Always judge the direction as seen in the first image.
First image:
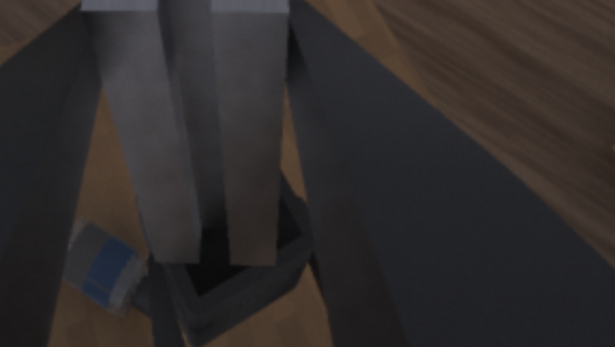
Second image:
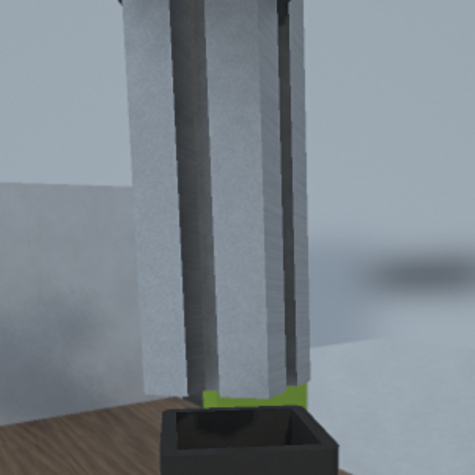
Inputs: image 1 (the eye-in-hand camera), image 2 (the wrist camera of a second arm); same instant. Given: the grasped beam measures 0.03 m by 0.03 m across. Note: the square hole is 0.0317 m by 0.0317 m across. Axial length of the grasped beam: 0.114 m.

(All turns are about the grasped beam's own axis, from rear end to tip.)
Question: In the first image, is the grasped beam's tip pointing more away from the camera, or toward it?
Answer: Away
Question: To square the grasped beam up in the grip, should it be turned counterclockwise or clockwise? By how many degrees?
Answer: 3 degrees counterclockwise
